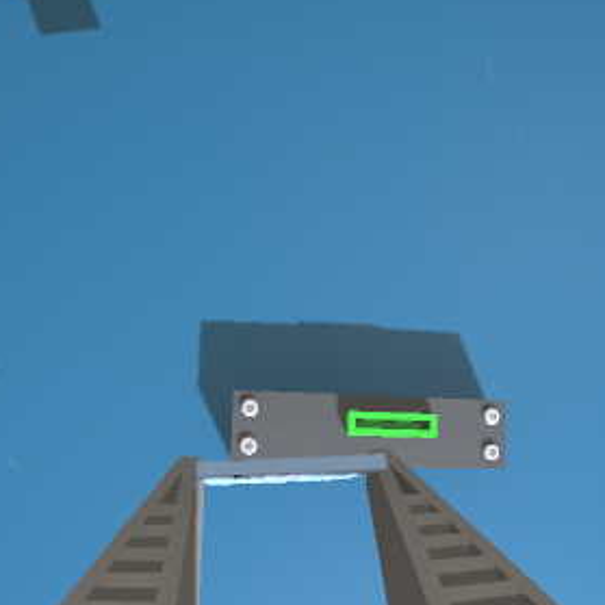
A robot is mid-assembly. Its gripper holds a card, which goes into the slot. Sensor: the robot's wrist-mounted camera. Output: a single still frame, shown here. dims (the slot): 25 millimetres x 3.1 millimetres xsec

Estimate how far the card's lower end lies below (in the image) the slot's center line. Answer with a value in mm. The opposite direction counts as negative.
14.5
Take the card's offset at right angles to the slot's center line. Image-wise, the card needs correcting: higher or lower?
Higher
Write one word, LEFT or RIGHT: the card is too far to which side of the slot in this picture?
LEFT
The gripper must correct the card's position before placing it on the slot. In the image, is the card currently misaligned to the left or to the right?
To the left
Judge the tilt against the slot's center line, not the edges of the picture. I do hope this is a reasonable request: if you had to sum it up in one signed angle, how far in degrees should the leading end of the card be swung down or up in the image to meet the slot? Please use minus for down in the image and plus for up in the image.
+3.5°
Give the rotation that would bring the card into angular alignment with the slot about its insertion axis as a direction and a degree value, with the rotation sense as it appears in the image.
clockwise 4.3 deg
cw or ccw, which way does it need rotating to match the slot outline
cw
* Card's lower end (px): (276, 476)
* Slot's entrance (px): (393, 424)
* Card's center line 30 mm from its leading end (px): (291, 466)
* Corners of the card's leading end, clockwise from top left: (208, 472), (344, 467), (344, 479), (208, 484)
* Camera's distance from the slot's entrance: 19.9 cm
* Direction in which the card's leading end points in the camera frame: [-0.05, 0.16, 0.99]
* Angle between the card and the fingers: 39.9°
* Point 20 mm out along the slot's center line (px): (409, 419)
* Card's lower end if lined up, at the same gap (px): (495, 395)
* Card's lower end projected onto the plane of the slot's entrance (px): (264, 470)
